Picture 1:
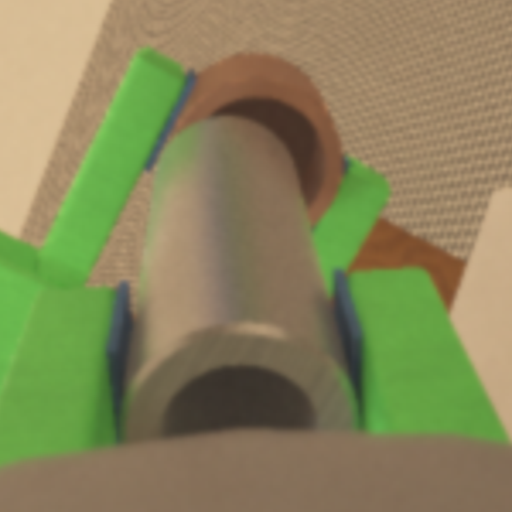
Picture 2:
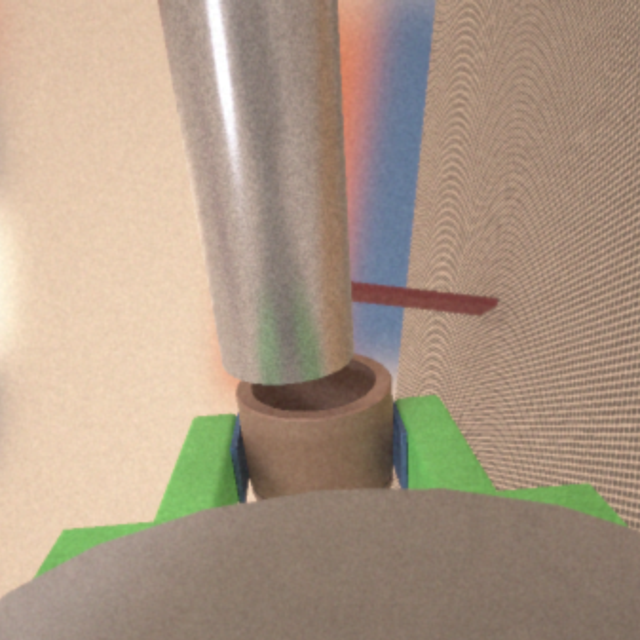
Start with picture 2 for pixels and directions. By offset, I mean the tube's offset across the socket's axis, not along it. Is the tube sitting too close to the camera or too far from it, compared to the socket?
Too close
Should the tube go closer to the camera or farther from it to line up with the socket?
Farther
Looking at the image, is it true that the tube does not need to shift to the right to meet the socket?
No
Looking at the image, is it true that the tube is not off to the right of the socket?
Yes
